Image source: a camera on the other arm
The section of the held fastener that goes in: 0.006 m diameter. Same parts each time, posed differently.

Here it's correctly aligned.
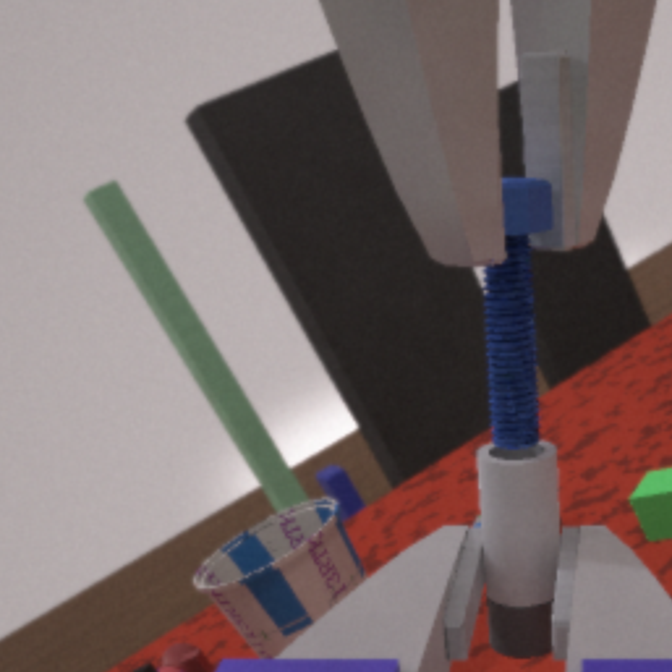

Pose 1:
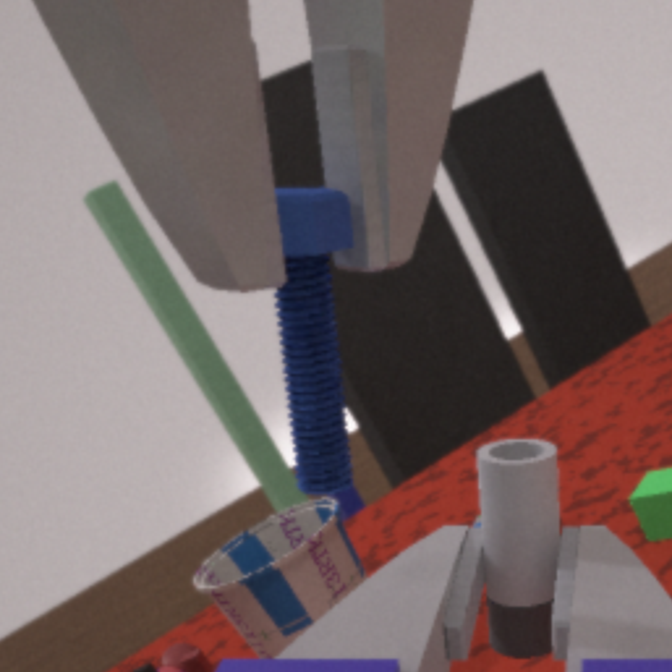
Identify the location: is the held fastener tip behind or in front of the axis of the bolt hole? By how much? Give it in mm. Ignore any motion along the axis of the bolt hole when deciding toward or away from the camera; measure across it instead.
10.5 mm in front
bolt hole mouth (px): (516, 450)
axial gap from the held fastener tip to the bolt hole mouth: 1.3 mm

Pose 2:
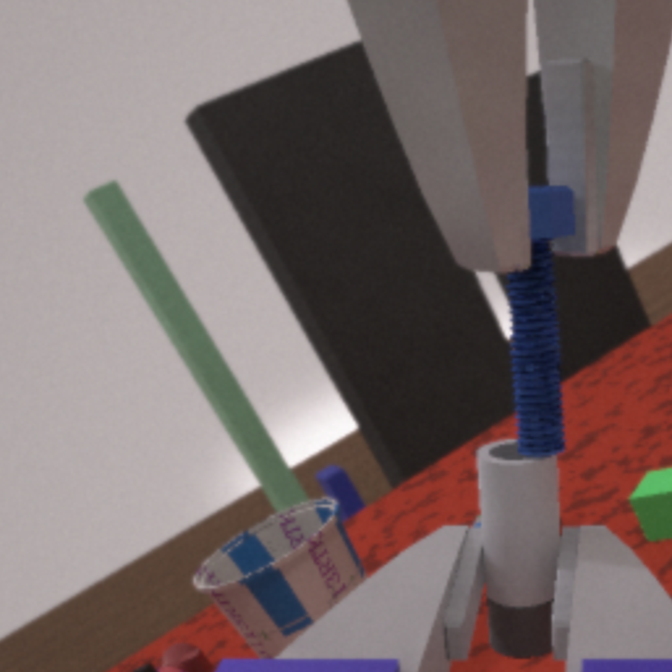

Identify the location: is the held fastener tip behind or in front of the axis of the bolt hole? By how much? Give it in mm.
1.4 mm in front
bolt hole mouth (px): (516, 450)
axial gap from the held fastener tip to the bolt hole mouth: 0.3 mm

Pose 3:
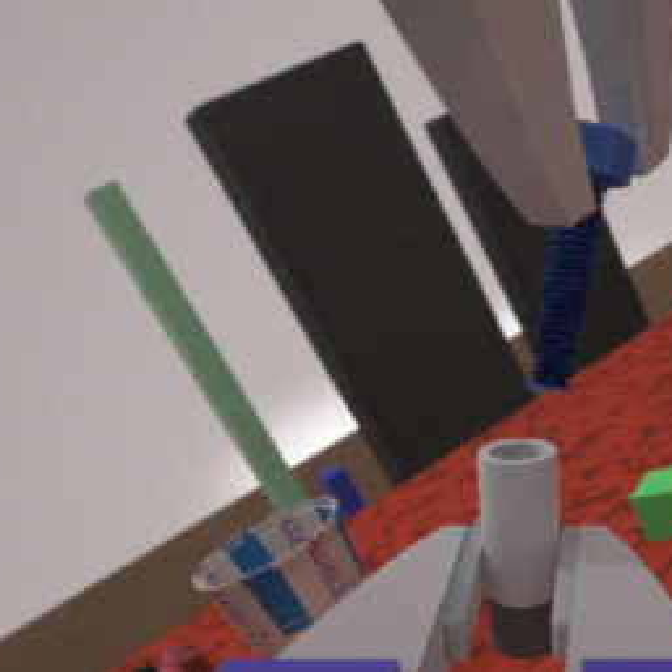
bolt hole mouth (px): (516, 450)
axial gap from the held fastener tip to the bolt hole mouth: 7.6 mm

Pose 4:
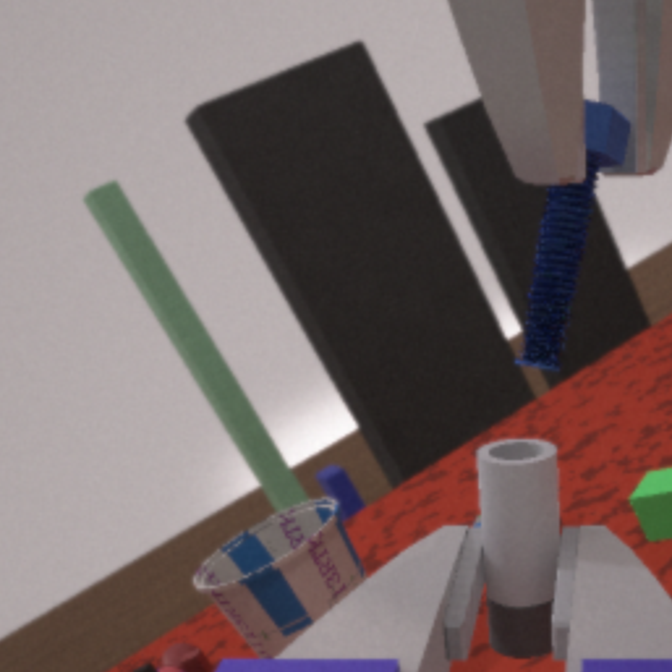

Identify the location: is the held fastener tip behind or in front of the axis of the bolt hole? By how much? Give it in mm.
0.6 mm behind
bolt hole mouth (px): (516, 450)
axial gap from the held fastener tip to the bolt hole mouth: 10.1 mm
